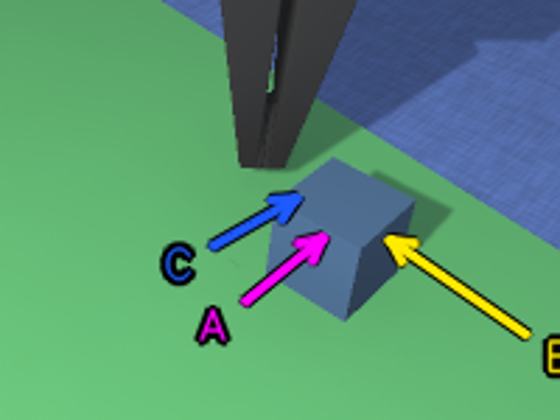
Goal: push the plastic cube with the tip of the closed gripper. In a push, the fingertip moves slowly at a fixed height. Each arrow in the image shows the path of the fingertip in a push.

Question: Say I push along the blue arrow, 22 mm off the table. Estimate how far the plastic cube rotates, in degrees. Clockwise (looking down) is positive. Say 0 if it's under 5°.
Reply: 42
